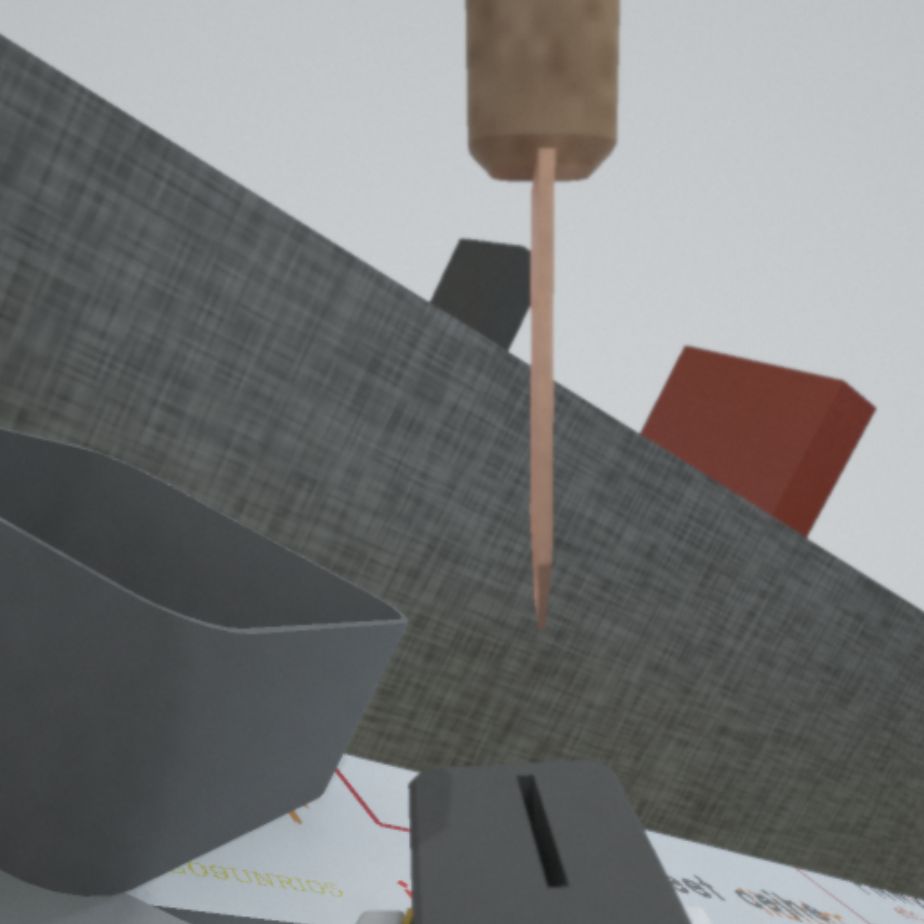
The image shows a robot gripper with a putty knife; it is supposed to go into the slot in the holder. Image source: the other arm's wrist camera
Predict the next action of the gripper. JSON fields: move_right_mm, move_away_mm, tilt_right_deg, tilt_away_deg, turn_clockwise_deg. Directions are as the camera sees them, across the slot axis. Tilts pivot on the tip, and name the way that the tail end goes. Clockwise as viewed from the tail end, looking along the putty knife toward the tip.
{"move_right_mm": 0.0, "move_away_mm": -0.3, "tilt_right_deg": 0, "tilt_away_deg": 0, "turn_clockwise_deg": -6}
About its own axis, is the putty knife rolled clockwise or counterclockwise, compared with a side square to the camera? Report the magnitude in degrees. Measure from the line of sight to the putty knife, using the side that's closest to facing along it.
2° counterclockwise
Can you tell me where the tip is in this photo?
x=539, y=612
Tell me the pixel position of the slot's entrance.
x=539, y=824
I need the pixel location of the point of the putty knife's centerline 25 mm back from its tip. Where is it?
x=540, y=361
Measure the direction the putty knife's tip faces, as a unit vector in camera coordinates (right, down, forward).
[0.00, 0.96, 0.28]
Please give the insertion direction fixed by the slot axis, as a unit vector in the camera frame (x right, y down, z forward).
[0.01, 0.96, 0.28]
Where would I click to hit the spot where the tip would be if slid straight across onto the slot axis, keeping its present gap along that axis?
x=539, y=613
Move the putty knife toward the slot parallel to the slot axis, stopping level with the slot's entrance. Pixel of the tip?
x=539, y=823
